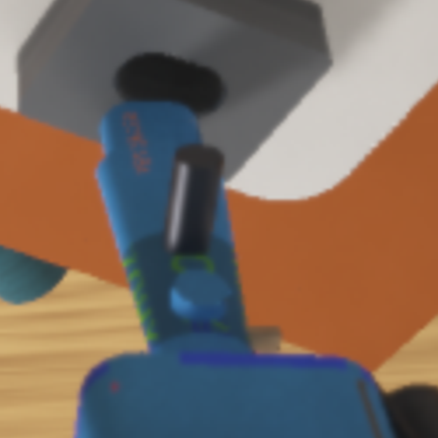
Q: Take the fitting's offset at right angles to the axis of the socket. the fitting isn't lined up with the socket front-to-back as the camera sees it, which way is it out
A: back, away from the camera
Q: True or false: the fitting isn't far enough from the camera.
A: False
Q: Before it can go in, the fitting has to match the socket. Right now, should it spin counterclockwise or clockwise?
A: clockwise
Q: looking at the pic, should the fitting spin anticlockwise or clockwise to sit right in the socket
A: clockwise
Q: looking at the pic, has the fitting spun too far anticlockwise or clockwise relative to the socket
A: anticlockwise
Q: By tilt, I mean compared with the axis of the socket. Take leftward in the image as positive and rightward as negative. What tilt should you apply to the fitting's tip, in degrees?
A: -5°
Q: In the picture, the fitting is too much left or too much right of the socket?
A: Too much left
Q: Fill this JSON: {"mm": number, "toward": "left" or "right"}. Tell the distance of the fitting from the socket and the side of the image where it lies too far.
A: {"mm": 3, "toward": "left"}
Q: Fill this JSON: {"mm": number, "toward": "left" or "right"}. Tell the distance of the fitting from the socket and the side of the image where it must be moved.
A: {"mm": 3, "toward": "right"}
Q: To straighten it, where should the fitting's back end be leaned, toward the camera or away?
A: It should be leaned away from the camera.
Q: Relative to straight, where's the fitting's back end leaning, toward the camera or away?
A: It's leaning toward the camera.
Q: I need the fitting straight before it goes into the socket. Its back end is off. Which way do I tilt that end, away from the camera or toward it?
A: Away from the camera.
